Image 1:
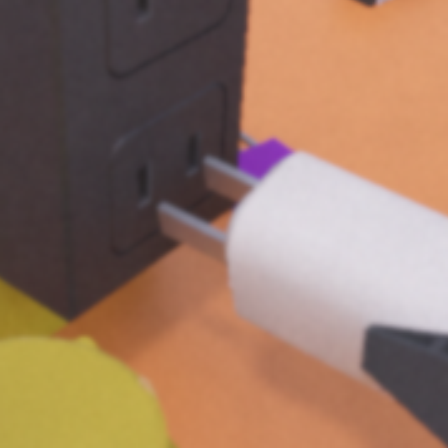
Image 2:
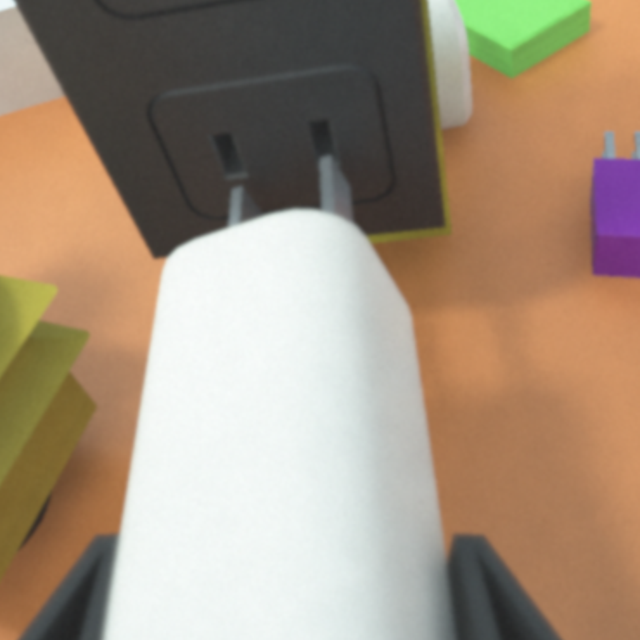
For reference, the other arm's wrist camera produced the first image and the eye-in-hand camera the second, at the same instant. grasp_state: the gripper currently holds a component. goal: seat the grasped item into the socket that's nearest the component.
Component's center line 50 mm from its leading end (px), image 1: (437, 319)
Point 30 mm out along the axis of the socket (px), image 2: (258, 349)

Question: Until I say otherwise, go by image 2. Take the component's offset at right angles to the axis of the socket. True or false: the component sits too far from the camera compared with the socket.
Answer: True

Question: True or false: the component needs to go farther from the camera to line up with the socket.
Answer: False

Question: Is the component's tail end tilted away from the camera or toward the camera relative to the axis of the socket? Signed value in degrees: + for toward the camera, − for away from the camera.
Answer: 1

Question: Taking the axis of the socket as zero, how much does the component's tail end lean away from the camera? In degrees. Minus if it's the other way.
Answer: -1
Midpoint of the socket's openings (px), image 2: (275, 150)
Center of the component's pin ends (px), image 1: (184, 193)
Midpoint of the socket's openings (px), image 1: (169, 169)
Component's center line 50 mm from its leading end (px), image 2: (291, 608)

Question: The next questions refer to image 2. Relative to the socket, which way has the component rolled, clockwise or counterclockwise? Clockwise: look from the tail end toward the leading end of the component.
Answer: Counterclockwise

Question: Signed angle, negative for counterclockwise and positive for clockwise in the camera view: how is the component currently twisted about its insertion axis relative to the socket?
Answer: -13°
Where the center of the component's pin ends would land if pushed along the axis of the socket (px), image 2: (291, 173)
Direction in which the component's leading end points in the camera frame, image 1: [-0.82, -0.44, 0.37]
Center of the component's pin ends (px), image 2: (290, 186)
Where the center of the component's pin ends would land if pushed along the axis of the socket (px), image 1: (173, 188)

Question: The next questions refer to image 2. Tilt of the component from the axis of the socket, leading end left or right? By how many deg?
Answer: Left, 2°

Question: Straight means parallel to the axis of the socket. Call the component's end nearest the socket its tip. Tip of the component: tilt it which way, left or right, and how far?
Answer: 2° to the right

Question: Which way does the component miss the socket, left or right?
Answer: right

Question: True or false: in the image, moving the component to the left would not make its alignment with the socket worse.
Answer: True
